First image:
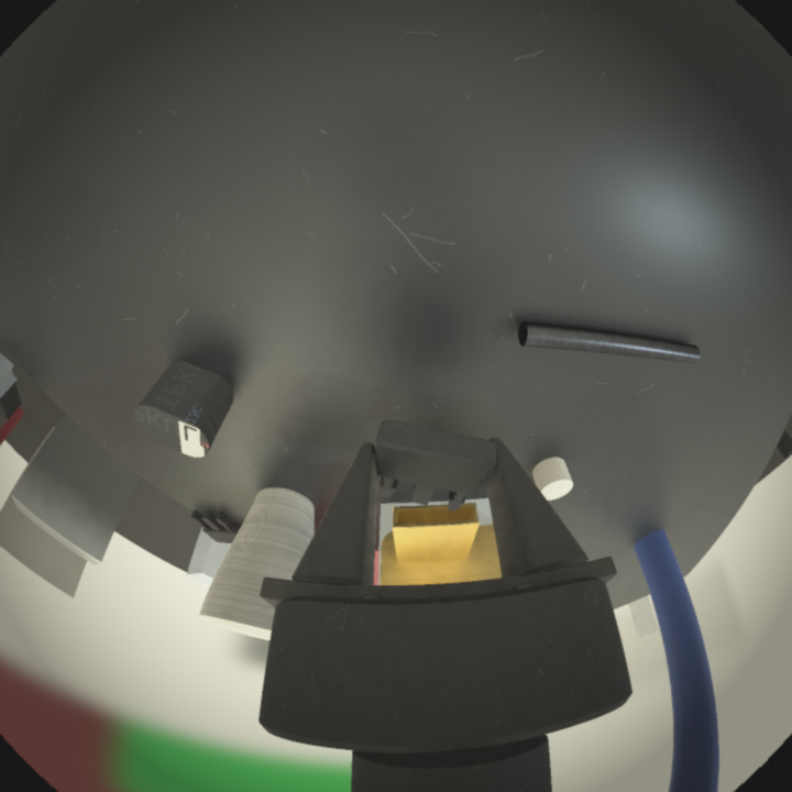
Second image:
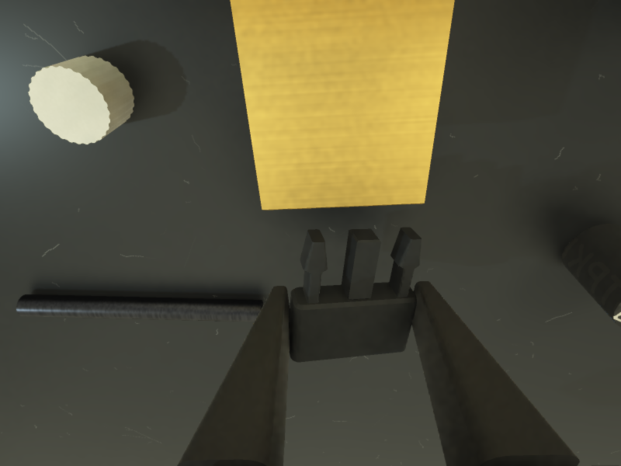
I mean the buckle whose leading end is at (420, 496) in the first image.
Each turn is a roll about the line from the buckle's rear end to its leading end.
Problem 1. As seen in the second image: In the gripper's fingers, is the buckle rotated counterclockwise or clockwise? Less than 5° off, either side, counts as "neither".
counterclockwise
